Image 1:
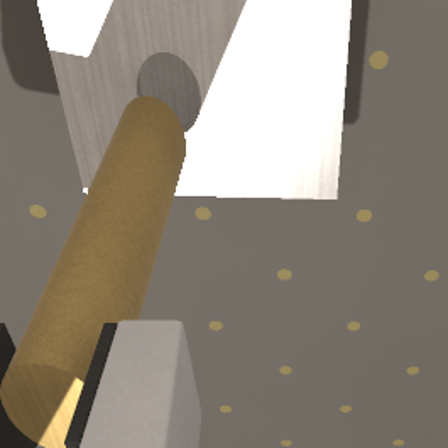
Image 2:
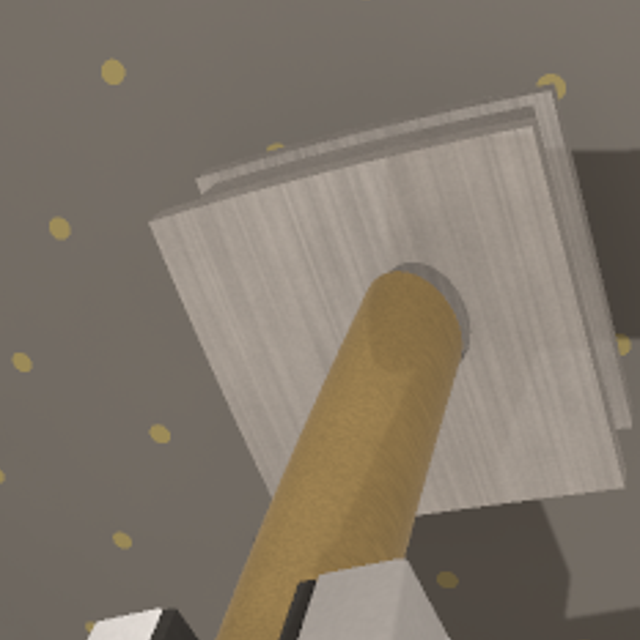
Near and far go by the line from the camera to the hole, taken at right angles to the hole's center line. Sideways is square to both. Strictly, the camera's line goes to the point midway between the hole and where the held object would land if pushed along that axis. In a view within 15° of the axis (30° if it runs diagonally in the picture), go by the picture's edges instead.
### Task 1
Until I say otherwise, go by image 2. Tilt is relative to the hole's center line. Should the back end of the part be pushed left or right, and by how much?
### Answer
Left, 3°
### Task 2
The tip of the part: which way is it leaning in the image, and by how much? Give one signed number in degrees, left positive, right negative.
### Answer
3°
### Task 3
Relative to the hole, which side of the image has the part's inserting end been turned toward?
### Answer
Left
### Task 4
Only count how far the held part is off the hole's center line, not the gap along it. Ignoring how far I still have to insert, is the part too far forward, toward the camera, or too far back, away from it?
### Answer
It's too far forward.
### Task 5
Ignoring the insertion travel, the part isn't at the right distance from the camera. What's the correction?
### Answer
Move it farther from the camera.
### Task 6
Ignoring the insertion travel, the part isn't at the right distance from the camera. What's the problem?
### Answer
It's too close to the camera.
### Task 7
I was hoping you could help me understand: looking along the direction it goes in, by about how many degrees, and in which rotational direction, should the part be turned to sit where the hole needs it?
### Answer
3° clockwise
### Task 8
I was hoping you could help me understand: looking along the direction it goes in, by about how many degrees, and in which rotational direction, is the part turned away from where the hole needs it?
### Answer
3° counterclockwise
